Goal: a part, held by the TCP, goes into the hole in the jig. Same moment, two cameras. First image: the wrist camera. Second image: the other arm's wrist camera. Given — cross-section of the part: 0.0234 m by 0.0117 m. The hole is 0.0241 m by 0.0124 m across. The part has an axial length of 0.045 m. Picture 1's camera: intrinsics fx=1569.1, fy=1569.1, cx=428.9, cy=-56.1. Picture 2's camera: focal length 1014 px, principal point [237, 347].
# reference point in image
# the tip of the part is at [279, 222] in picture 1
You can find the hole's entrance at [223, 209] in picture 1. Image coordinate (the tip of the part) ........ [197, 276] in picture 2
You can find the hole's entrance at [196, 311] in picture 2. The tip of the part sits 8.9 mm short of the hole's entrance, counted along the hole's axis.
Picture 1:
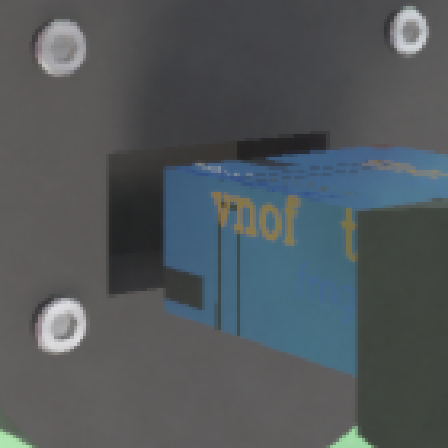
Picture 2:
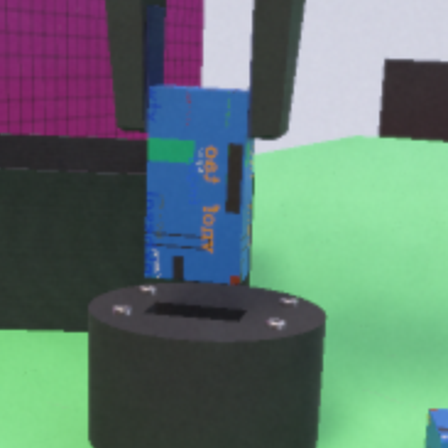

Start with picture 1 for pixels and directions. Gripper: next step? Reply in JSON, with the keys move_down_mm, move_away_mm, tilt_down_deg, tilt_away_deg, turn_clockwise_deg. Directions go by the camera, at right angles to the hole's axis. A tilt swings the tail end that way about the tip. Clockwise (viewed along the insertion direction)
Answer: {"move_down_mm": 0.0, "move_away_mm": 0.1, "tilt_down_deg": 0, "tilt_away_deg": 0, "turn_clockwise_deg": 0}
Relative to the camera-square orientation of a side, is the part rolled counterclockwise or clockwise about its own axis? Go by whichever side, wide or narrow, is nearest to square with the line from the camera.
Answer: Counterclockwise
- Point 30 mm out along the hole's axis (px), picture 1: [438, 259]
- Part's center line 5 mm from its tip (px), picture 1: [314, 231]
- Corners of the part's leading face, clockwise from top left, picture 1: [164, 168], [383, 144], [383, 271], [163, 310]
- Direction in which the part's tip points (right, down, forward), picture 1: [-0.66, 0.00, 0.75]
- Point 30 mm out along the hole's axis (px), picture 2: [200, 190]
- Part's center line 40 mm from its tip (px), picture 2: [203, 109]
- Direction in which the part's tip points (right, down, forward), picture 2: [-0.05, 0.96, 0.28]
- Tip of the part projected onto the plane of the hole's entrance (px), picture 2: [195, 311]
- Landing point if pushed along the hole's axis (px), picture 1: [223, 209]
